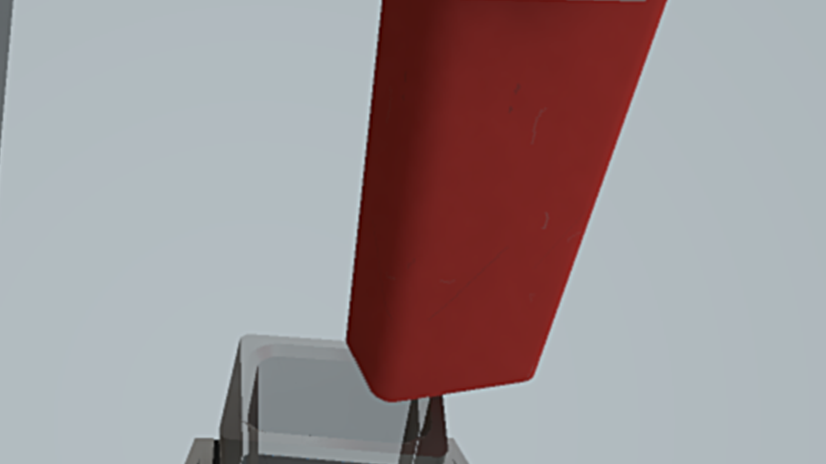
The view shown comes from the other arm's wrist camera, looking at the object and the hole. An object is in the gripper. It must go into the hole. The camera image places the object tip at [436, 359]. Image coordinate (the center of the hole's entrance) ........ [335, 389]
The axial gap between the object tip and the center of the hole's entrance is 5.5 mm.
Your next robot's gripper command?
Roll the object 20° clockwise, as seen from its rear end. Move the object 13.8 mm left and 3.5 mm toward the camera. Then slide it straight in.
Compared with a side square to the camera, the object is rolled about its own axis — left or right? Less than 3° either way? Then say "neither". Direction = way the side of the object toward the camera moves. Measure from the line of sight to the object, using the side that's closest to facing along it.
right
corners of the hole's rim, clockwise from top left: [259, 347], [417, 359], [422, 438], [244, 423]
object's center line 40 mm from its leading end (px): [502, 64]
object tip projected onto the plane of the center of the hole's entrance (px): [430, 388]
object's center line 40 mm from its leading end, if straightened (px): [502, 64]
